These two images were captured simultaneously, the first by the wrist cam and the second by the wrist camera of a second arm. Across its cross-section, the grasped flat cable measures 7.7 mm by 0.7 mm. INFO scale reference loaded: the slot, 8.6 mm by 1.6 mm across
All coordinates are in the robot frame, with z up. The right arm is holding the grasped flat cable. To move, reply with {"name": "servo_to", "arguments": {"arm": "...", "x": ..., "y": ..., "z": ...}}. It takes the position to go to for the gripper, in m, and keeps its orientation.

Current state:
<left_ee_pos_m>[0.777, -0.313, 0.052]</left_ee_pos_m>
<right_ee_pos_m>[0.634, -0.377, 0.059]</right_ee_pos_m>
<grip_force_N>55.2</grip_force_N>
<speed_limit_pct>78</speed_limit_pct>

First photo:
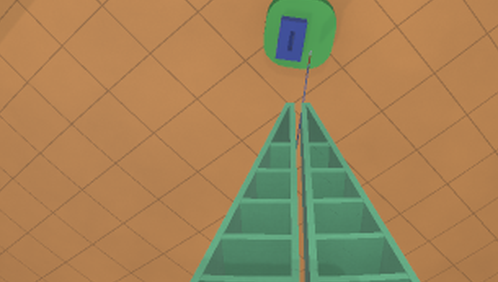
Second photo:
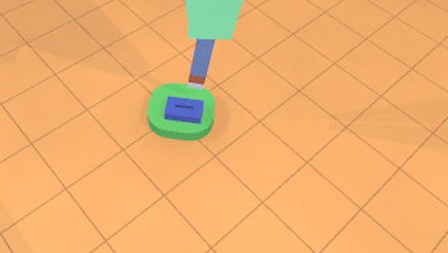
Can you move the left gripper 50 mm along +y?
{"name": "servo_to", "arguments": {"arm": "left", "x": 0.777, "y": -0.263, "z": 0.052}}
